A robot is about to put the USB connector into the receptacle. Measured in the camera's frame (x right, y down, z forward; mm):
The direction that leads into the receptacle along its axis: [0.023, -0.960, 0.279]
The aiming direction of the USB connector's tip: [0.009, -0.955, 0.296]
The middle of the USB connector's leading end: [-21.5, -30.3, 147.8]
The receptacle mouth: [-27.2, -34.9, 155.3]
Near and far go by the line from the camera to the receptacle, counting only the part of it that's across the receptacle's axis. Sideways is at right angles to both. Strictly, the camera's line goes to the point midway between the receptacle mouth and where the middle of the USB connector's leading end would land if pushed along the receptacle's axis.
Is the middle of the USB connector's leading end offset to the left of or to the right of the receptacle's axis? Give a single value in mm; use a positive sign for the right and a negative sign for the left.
5
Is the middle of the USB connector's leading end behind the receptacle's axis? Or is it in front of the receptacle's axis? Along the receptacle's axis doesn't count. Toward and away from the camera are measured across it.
in front
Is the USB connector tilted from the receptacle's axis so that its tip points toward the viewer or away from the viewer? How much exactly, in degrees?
1° away
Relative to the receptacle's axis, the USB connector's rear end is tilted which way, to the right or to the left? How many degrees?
1° right
